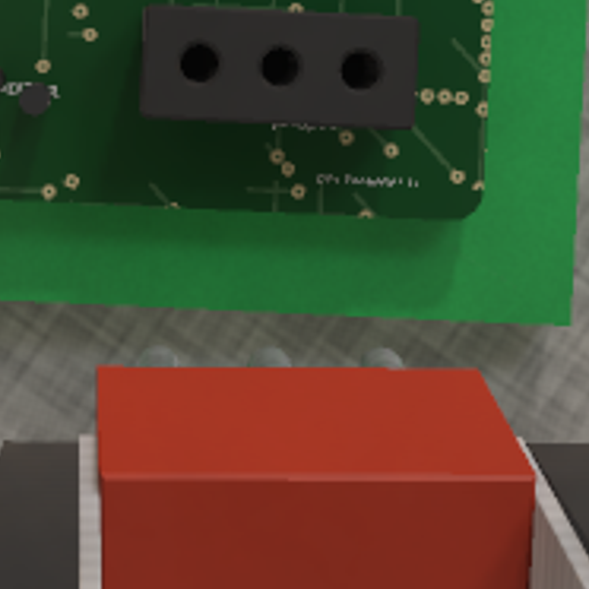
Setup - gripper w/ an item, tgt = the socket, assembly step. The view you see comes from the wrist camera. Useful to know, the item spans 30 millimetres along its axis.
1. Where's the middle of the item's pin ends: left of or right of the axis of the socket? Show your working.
Tip at (268,367), socket at (280,67)
Gap along the axis ≈ 56.3 mm
Pushed straight in, it lands at (227,267)
Its miss has a component of 52.3 px left
Scale that way ≈ 10.07 px/mm
Offset = 52.3 / 10.07 = 5.2 mm
Answer: Left
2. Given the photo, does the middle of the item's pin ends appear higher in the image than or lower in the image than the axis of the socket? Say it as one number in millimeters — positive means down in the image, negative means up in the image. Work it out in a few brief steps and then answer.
Tip at (268,367), socket at (280,67)
Gap along the axis ≈ 56.3 mm
Pushed straight in, it lands at (227,267)
Its miss has a component of 199.7 px down in the image
Scale that way ≈ 10.07 px/mm
Offset = 199.7 / 10.07 = 19.8 mm
Answer: 19.8
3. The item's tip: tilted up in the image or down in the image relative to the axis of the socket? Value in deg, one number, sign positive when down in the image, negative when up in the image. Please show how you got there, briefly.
Tip at (268,367)
30 mm back along its center line: (316,546)
If it were straight, that would be at (307,459)
The difference has a component of 88.9 px down in the image
At about 17.34 px/mm, that's 88.9 / 17.34 = 5.1 mm
Its rear end leans asin(5.1 / 30) = 10° that way, so its tip points up in the image
Answer: -10
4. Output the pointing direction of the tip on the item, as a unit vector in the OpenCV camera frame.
[-0.03, -0.19, 0.98]
